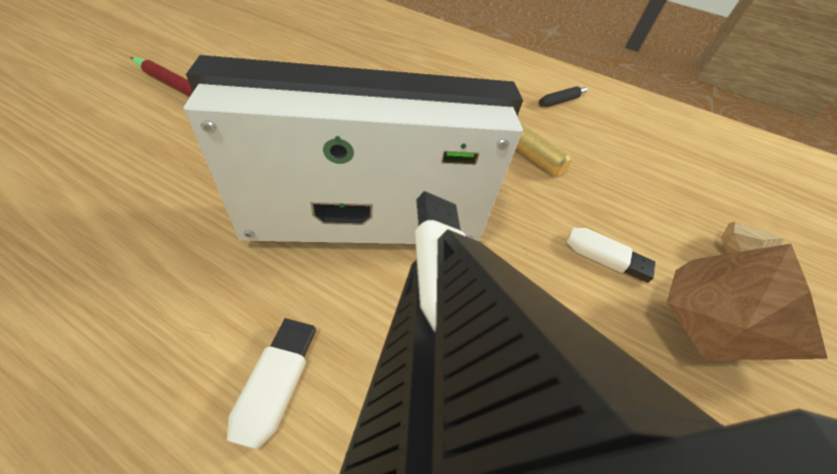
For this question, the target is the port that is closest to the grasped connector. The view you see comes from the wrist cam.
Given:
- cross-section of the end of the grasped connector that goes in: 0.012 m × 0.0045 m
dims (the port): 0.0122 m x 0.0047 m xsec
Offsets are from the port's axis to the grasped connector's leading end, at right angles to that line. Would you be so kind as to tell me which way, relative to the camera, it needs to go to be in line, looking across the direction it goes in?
Away from the camera
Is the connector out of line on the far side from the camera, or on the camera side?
On the camera side, 6 mm.
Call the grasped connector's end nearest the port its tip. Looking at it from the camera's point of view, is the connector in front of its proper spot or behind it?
front
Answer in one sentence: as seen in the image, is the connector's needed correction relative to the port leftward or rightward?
Its needed correction is rightward.
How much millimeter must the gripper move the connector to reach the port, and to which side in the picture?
10 mm to the right
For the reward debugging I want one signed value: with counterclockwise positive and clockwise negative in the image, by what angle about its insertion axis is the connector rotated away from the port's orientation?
-27°
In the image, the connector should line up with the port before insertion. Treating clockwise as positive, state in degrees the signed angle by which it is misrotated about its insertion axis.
+27°
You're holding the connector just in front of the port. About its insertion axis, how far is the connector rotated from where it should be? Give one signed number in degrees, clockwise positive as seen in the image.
+27°
